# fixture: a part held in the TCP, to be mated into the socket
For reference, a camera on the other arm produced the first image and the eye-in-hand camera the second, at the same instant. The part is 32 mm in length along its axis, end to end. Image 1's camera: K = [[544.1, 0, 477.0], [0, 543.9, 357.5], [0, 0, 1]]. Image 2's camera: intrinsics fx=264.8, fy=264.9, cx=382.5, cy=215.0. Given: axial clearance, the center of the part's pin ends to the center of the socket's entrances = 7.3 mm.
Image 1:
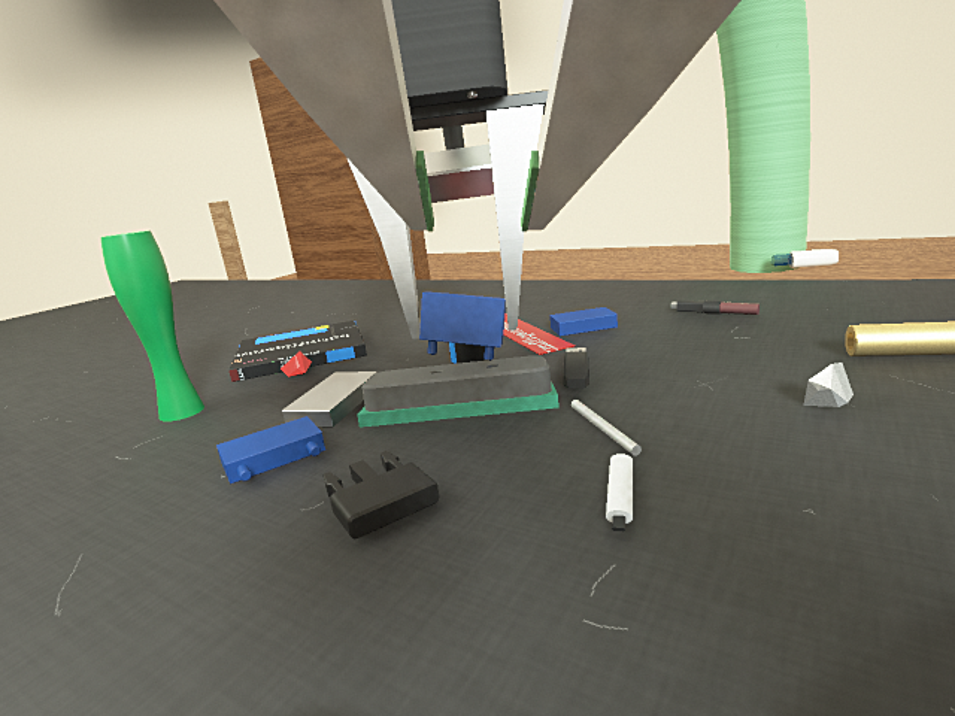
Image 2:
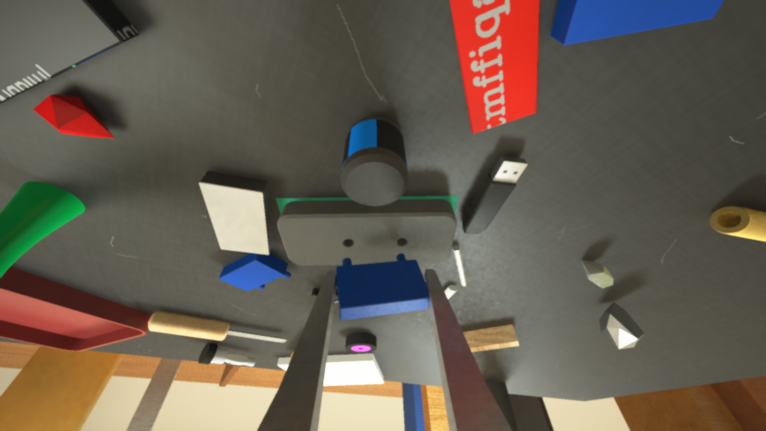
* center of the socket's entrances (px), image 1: x=464, y=368
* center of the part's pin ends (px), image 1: x=460, y=357
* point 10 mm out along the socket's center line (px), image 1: x=461, y=350
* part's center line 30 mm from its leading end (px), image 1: x=464, y=299
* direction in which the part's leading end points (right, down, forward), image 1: [-0.08, 0.98, 0.17]
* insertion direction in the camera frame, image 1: [0.11, 0.98, 0.17]
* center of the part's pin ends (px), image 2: x=374, y=257
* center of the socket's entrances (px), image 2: x=375, y=242
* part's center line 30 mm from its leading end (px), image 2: x=385, y=304
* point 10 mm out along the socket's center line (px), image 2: x=375, y=256
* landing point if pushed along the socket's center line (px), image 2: x=374, y=248
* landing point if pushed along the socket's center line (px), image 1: x=461, y=370
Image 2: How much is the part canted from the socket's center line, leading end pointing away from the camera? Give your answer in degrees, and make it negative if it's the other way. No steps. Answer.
0.8
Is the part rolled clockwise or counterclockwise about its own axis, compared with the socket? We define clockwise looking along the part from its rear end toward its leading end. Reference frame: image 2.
clockwise
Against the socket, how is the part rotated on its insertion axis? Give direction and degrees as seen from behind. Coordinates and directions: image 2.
Clockwise 6.4°
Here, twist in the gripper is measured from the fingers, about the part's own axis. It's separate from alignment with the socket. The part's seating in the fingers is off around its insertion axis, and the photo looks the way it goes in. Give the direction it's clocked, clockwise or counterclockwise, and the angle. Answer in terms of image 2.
clockwise, 6.4°
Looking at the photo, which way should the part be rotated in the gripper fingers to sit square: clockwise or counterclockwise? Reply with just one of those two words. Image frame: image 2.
counterclockwise
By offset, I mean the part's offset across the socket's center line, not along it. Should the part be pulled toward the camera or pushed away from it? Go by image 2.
pulled
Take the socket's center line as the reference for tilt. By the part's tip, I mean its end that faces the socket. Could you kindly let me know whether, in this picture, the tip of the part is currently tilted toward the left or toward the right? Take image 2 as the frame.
The tip is tilted toward the left.
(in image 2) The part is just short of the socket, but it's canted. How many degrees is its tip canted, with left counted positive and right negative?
+10.8°
